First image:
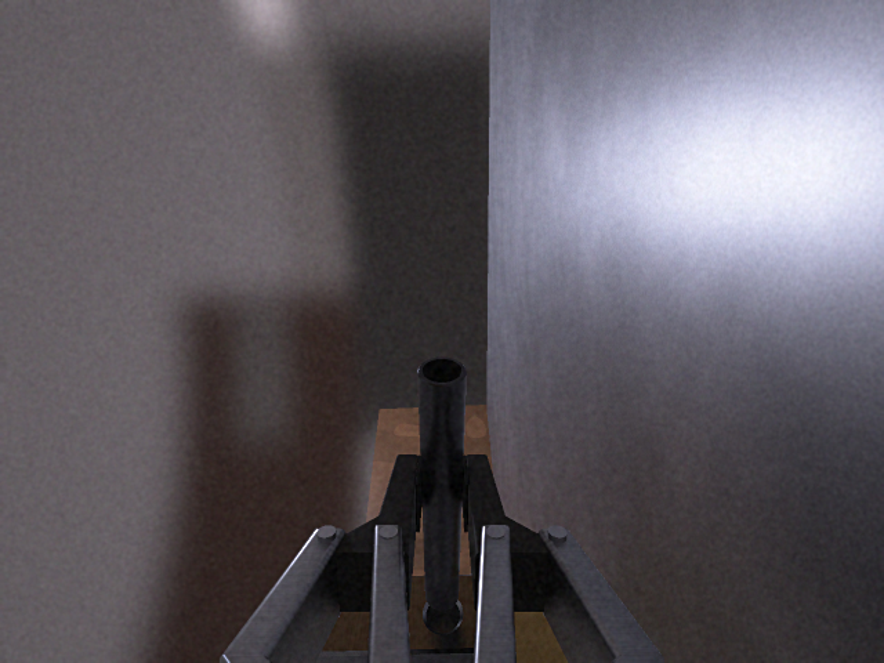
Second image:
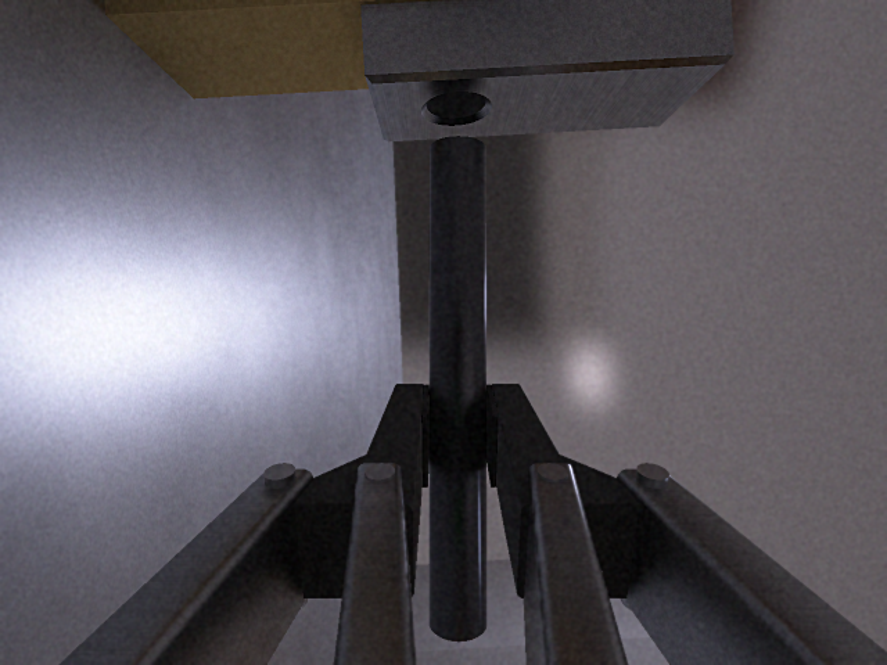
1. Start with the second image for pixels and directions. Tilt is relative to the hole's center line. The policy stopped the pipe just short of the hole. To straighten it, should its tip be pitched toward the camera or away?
Its tip should be pitched toward the camera.
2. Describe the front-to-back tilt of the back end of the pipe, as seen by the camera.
Leaning toward the camera
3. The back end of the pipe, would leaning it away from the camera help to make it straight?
Yes
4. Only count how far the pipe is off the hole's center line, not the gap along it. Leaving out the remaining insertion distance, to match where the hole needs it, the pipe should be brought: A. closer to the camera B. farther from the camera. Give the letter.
A
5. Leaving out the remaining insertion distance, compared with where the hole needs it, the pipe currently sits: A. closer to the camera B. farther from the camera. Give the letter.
B
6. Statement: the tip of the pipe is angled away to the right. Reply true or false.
true
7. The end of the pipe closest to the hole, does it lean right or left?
It leans right.
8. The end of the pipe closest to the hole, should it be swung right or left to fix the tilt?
It should be swung left.
